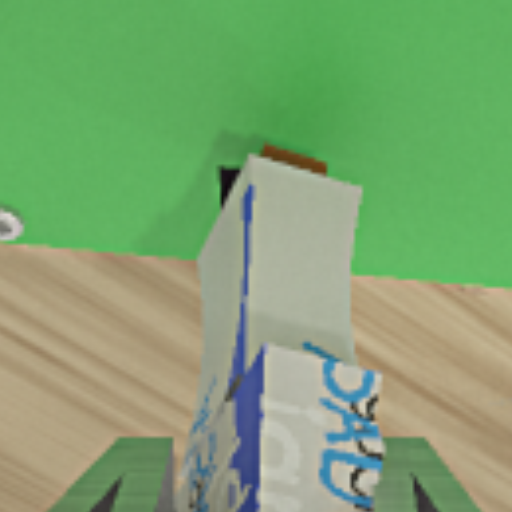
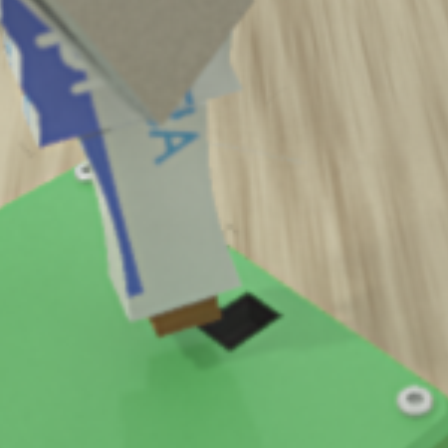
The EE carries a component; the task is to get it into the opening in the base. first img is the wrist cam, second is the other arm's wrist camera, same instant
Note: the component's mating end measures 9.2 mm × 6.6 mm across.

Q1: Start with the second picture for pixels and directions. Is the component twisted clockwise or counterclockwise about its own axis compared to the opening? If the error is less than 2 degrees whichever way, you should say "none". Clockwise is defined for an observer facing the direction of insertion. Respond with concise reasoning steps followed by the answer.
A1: Across its leading end, its midline runs from [152, 325] to [213, 305]
Matched to the opening, that would run from [158, 331] to [207, 300]
So it's rolled about 22° clockwise
So: clockwise

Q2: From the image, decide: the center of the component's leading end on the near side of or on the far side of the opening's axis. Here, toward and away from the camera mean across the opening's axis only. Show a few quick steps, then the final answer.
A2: The second picture: leading end at [183, 315], opening at [238, 320]
The first picture: leading end at [279, 182], opening at [256, 204]
Let g be the gap along the axis, d the offset away from the second picture's camera, and s the offset to the right in the second picture
s ≈ -7.6 mm
In the second picture it looks 1.5 mm out along the axis: 0.72 g + 0.69 d + 0.02 s = 1.5
In the first picture it looks 1.7 mm across the axis (right is positive): 0.91 d - 0.41 s = 1.7
Solving: g = 3.8 mm, d = -1.6 mm
So: near side

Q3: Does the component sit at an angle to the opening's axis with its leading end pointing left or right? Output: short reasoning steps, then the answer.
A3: Leading end at [183, 315]
30 mm back along its center line: [136, 120]
If it were straight, that would be at [154, 131]
The difference has a component of 16.9 px left
At about 8.49 px/mm, that's 16.9 / 8.49 = 2.0 mm
Its tail end leans asin(2.0 / 30) = 4° that way, so its leading end points right
So: right

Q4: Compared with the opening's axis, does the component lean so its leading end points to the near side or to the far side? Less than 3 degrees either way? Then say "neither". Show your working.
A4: If it were straight, the component would be seen about 47° from end-on
It's seen about 53° from end-on
Its tail end leans 53 - 47 = 6° to the far side, so its leading end points to the near side
So: near side

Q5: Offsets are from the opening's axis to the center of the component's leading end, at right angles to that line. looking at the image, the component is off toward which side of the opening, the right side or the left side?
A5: the left side

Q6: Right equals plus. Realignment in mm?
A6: 7.6 mm
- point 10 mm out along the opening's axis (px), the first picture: [240, 272]
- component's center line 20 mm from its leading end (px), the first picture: [274, 332]
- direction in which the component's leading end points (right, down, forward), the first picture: [0.00, -0.73, 0.68]
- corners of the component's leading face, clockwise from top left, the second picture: [146, 312], [206, 293], [219, 318], [158, 338]
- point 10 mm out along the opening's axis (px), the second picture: [233, 267]
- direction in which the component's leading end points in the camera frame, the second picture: [0.12, 0.74, 0.67]
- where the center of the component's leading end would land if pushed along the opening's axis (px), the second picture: [186, 335]
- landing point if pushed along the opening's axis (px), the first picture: [284, 157]

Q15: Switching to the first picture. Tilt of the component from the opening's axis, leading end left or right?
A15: left
